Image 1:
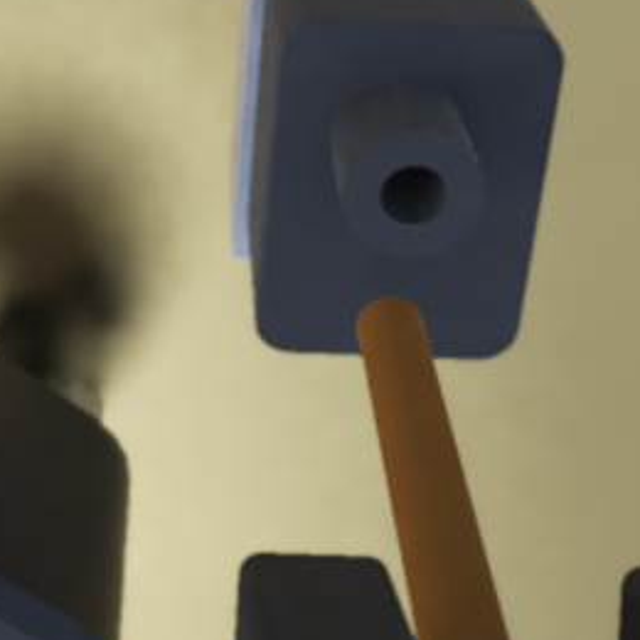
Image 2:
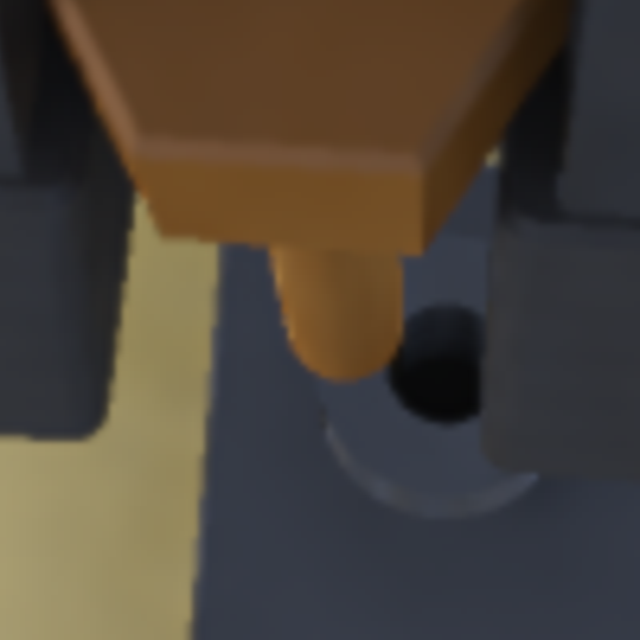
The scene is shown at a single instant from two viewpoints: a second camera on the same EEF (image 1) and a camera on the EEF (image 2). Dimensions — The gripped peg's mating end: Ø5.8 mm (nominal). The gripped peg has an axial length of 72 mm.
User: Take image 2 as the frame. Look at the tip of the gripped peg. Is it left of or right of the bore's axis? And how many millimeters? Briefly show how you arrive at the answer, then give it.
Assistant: Tip at (345, 323), bore at (446, 364)
Gap along the axis ≈ 20.3 mm
Pushed straight in, it lands at (352, 383)
Its miss has a component of 93.8 px left
Scale that way ≈ 17.98 px/mm
Offset = 93.8 / 17.98 = 5.2 mm
So: 5.2 mm left
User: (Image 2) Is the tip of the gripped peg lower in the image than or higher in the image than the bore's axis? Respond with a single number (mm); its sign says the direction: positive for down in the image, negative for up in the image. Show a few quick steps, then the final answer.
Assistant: Tip at (345, 323), bore at (446, 364)
Gap along the axis ≈ 20.3 mm
Pushed straight in, it lands at (352, 383)
Its miss has a component of 18.9 px down in the image
Scale that way ≈ 17.82 px/mm
Offset = 18.9 / 17.82 = 1.1 mm
So: 1.1
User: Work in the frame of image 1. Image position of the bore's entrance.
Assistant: (413, 195)
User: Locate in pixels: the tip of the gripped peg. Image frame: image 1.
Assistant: (389, 324)
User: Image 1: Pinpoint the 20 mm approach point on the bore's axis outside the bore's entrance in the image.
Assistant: (449, 311)
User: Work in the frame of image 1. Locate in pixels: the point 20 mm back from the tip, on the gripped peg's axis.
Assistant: (427, 489)
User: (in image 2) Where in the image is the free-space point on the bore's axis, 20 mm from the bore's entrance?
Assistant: (449, 303)
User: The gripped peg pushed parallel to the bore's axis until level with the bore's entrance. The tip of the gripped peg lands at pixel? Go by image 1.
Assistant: (361, 205)
